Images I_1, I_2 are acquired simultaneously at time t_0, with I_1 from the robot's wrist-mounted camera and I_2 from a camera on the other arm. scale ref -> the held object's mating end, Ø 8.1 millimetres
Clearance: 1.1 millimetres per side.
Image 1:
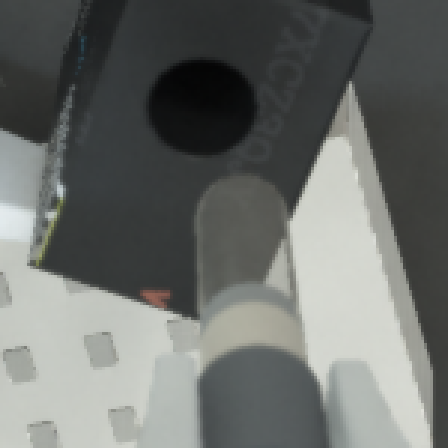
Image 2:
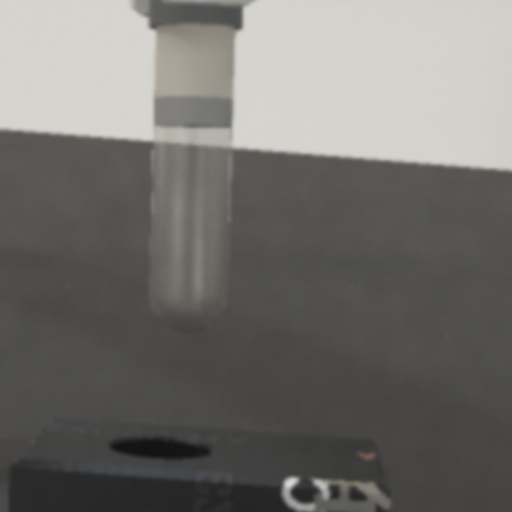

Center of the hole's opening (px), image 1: [202, 109]
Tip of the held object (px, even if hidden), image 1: [240, 199]
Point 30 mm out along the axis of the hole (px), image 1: [201, 276]
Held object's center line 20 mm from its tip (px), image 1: [250, 319]
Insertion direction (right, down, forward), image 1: [0.03, -0.32, 0.95]
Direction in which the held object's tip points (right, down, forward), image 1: [0.00, -0.31, 0.95]
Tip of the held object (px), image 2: [187, 331]
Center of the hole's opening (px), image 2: [160, 447]
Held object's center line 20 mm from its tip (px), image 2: [192, 139]
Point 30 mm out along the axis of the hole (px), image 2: [172, 150]
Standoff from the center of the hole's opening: 11.3 mm
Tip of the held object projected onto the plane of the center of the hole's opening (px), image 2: [183, 439]
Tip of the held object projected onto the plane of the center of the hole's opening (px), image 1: [238, 141]

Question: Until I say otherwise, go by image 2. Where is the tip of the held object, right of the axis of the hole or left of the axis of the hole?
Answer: Right

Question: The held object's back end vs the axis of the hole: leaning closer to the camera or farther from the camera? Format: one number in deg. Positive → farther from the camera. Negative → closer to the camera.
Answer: 1

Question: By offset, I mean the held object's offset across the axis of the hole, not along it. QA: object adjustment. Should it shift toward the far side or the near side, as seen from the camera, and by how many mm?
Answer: Near side, 4.2 mm

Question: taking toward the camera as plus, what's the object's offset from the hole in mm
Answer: -4.2 mm
